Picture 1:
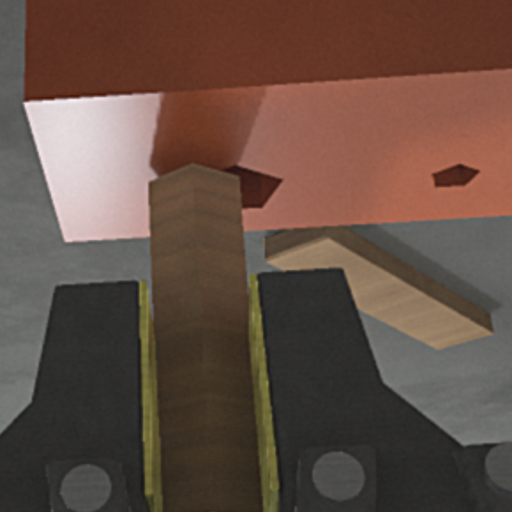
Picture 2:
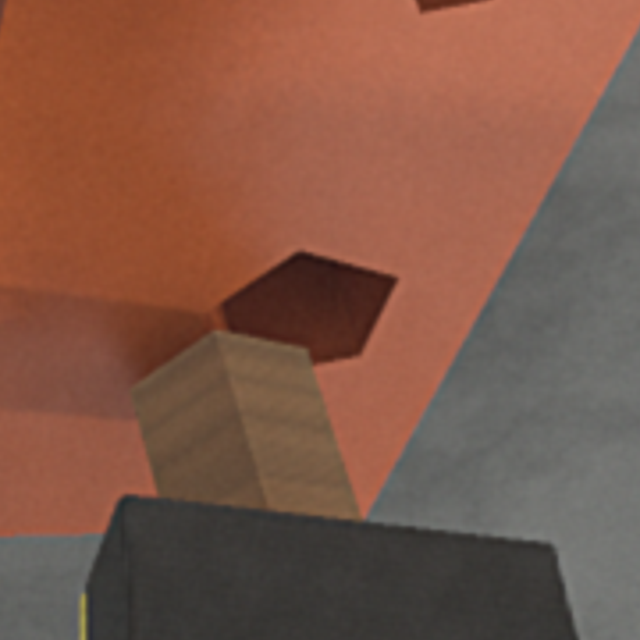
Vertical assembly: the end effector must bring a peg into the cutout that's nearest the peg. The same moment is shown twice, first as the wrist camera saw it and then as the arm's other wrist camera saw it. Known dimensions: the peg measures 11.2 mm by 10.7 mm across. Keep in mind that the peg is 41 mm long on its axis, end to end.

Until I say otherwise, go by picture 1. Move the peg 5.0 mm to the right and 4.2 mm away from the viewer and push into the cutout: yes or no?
No. Swing the peg's tail end 2° toward the viewer, pivoting on its leading end. Then make that move, and push it straight in.
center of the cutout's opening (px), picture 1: (234, 190)
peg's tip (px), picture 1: (193, 185)
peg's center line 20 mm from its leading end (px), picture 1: (202, 338)
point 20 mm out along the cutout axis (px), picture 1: (246, 336)
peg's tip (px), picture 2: (219, 385)
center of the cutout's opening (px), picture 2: (300, 317)
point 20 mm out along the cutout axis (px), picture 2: (381, 594)
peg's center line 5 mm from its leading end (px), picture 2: (238, 451)
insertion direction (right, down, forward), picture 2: [-0.18, -0.81, 0.56]
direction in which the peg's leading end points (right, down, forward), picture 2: [-0.21, -0.81, 0.54]
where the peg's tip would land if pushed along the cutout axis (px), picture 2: (215, 369)
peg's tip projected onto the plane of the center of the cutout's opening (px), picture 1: (193, 177)
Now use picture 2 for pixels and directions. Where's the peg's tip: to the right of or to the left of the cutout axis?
left
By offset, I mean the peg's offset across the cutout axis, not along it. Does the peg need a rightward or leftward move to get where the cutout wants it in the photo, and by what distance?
Rightward, 5.9 mm
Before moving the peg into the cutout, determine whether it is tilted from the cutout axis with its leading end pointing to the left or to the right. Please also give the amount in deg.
2° left
